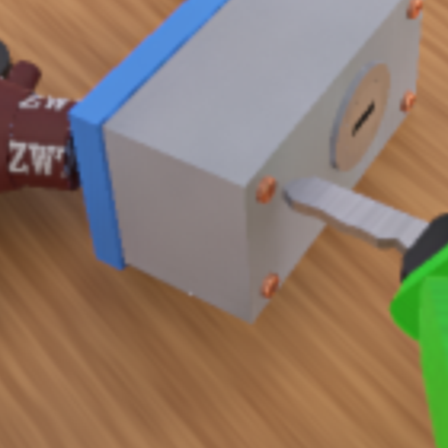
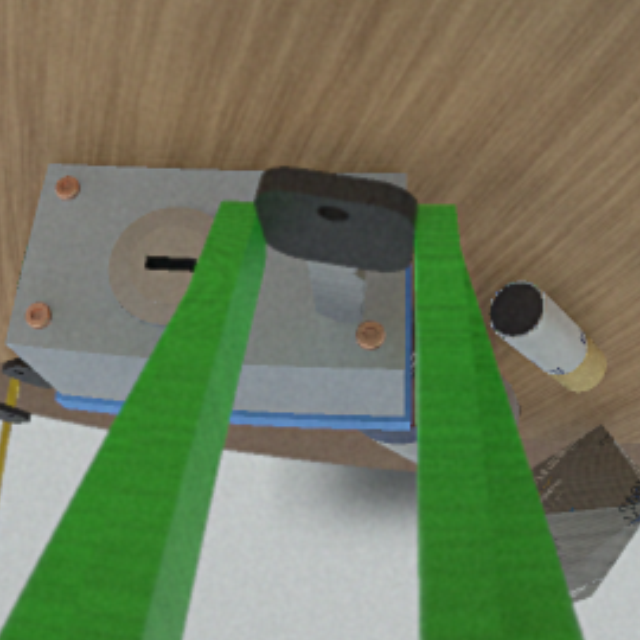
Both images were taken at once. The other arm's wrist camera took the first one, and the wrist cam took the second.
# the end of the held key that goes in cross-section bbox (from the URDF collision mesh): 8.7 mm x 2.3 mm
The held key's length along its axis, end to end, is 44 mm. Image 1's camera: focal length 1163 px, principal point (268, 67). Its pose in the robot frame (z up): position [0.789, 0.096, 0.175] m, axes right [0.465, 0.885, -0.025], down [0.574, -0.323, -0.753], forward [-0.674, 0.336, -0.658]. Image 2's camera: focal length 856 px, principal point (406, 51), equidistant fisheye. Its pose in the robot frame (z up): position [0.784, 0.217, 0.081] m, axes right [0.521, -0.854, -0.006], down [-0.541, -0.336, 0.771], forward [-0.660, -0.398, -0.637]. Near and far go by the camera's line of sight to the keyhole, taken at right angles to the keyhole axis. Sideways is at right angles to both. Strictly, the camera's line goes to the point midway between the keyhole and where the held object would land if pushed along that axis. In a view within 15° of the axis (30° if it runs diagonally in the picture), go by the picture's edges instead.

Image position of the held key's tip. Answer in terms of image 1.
(286, 188)

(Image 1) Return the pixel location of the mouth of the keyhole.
(363, 117)

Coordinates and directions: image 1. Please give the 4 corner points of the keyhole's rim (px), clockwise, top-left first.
(374, 98), (374, 108), (352, 137), (352, 127)

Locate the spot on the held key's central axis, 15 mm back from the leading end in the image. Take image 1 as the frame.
(364, 221)

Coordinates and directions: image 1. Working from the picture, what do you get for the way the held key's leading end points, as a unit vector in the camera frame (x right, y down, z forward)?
[-0.84, -0.31, 0.44]

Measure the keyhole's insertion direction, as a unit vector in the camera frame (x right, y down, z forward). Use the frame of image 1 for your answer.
[-0.86, -0.32, 0.40]

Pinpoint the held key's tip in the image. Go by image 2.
(345, 316)

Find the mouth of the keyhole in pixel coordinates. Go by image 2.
(170, 263)

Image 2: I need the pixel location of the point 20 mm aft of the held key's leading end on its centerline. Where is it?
(341, 268)

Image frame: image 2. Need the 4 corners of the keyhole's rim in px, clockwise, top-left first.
(146, 255), (197, 258), (195, 272), (143, 269)

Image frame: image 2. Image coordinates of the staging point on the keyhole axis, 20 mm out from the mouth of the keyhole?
(140, 206)

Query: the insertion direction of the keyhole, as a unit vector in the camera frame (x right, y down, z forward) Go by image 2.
[0.00, 0.64, 0.77]

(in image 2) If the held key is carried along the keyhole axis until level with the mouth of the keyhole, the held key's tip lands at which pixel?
(345, 318)

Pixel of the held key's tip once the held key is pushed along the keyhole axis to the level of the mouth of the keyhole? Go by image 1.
(282, 187)

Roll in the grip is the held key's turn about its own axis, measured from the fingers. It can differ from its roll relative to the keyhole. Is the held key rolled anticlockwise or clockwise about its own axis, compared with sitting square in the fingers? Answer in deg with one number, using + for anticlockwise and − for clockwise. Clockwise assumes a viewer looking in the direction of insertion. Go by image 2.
-8

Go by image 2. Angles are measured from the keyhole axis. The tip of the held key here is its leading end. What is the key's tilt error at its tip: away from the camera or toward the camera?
The tip is off by 3° away from the camera.

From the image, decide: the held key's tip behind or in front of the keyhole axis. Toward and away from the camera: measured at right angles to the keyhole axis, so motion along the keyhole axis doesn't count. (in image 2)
in front

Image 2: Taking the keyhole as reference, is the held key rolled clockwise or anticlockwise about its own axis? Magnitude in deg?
8° clockwise

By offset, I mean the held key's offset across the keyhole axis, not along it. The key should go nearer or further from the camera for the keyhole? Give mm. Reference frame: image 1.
Further, 26.2 mm.
